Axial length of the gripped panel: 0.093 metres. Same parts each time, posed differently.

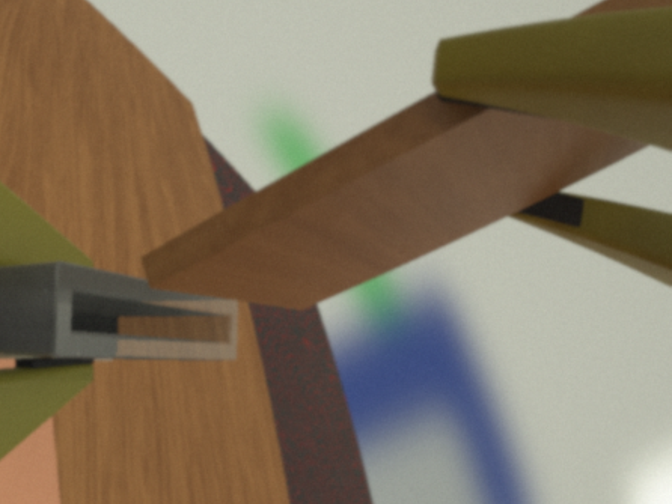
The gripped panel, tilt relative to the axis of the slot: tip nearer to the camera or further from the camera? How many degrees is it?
Further, 4 degrees

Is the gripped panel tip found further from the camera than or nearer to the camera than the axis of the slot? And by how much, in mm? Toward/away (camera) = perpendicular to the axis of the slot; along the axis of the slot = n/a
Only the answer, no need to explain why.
Further, 4.5 mm

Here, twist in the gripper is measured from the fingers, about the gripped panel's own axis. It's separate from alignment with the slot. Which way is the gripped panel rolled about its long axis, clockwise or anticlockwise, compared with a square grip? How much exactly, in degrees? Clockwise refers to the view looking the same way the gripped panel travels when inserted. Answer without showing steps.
0 degrees

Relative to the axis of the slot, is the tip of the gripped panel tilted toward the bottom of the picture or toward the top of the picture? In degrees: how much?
Down, 21 degrees

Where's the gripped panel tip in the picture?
[237, 289]

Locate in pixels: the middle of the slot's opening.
[169, 321]

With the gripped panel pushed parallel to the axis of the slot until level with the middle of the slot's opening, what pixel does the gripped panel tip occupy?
[179, 290]

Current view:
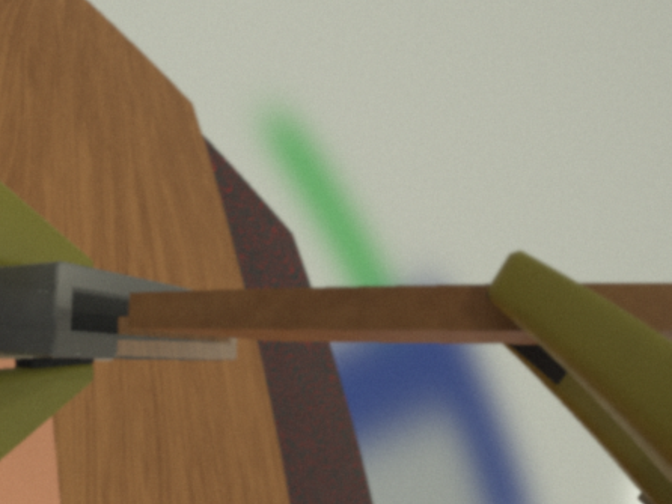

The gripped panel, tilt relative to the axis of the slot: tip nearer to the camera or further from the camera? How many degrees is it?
0 degrees

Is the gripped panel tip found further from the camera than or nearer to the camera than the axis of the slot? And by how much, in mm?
0.0 mm

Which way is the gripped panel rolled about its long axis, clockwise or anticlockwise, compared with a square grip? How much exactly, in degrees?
0 degrees

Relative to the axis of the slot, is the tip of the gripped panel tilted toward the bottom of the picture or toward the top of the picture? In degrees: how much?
0 degrees

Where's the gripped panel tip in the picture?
[214, 322]

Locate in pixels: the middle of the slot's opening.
[169, 321]

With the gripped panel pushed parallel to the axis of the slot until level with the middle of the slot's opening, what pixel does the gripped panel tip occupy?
[169, 321]

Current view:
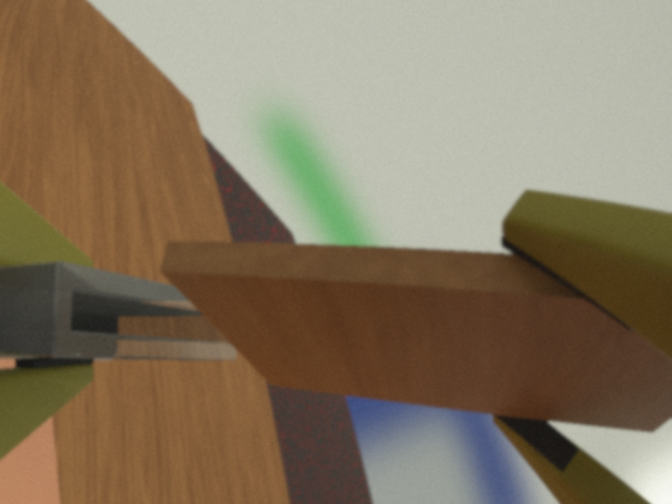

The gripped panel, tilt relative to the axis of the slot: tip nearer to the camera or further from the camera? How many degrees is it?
Nearer, 1 degree

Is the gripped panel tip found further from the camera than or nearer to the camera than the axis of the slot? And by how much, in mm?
Further, 2.5 mm

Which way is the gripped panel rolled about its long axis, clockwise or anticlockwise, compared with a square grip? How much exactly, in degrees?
Anticlockwise, 6 degrees

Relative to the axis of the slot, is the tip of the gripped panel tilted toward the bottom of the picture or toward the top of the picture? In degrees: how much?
Up, 5 degrees

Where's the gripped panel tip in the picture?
[229, 327]

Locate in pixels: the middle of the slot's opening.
[169, 321]

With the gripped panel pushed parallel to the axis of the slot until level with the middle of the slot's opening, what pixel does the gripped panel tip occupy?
[175, 327]

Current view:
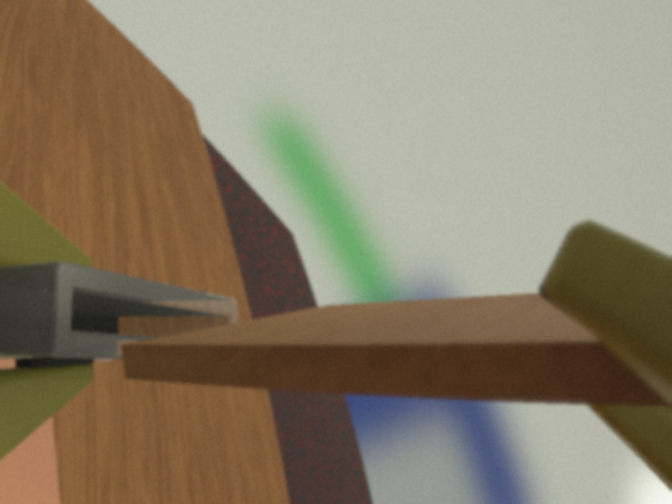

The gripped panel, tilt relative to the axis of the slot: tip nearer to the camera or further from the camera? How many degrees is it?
Further, 18 degrees

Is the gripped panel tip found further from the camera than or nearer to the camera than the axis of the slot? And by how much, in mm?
Nearer, 0.2 mm

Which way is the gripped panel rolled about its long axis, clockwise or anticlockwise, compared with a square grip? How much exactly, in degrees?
Anticlockwise, 10 degrees

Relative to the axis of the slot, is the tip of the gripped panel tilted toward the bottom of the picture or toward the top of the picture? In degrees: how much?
Down, 1 degree

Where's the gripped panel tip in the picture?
[245, 335]

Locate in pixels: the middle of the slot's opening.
[169, 321]

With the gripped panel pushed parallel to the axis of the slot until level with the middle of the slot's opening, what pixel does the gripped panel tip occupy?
[168, 334]

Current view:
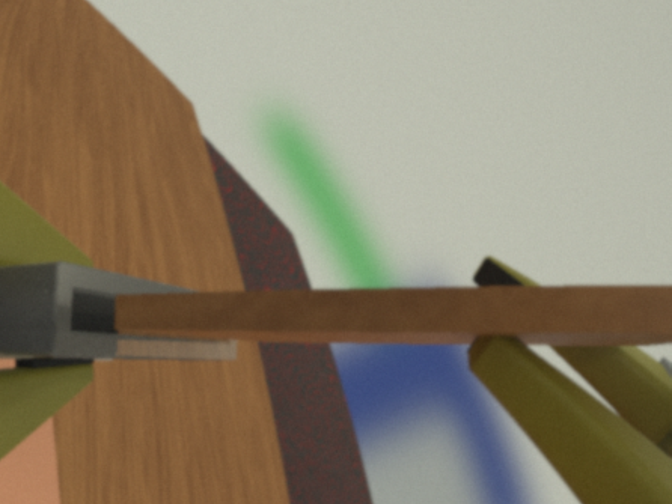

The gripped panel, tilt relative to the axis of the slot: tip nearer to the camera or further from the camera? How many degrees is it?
0 degrees

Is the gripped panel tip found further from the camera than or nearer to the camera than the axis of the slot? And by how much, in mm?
0.0 mm

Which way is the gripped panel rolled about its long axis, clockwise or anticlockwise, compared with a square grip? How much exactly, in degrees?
Clockwise, 19 degrees

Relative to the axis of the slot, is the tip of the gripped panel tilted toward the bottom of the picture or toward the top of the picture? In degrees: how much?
0 degrees

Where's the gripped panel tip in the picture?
[201, 323]

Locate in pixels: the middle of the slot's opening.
[169, 321]

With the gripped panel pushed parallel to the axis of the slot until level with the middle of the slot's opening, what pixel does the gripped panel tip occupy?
[168, 323]

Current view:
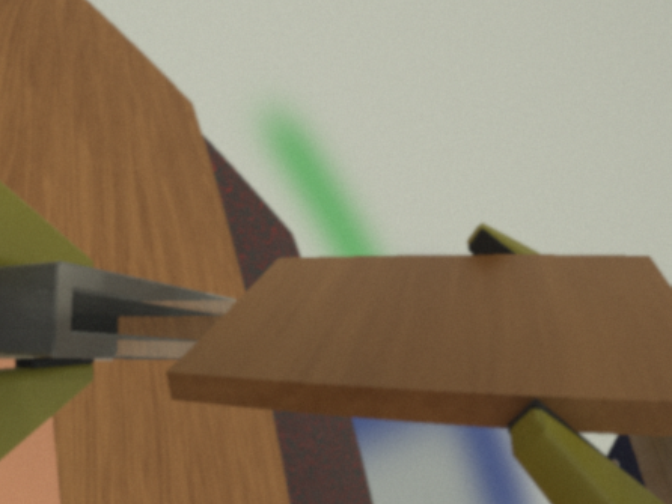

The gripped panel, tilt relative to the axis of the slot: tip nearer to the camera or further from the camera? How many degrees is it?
0 degrees

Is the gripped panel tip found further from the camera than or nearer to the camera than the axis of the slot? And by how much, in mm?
Further, 10.0 mm

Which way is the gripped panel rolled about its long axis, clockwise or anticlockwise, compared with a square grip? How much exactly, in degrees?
Clockwise, 5 degrees

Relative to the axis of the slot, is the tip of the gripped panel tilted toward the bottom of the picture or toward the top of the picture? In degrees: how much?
Up, 1 degree

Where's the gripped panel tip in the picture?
[235, 316]

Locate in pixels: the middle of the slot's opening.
[169, 321]

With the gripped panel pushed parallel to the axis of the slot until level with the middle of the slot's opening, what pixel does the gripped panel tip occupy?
[192, 316]
